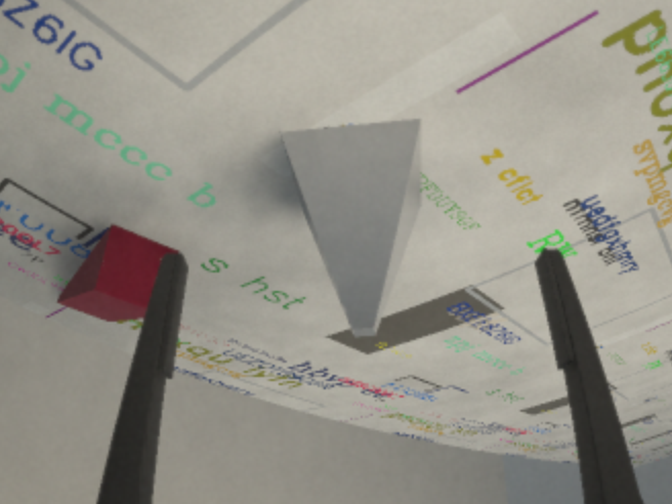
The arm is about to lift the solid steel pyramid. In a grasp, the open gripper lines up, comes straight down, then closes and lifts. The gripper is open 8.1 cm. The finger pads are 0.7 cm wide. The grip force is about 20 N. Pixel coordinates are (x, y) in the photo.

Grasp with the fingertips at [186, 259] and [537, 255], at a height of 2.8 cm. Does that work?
Yes.
